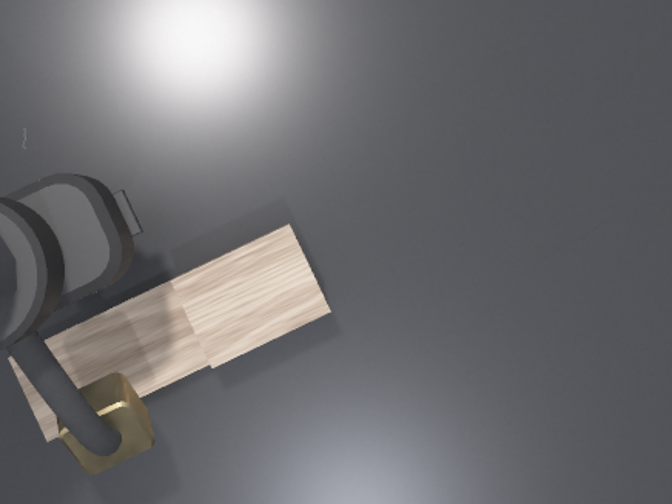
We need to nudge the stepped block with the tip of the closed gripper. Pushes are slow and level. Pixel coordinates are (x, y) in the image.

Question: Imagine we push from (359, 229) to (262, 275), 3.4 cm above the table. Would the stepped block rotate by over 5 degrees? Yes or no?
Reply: No
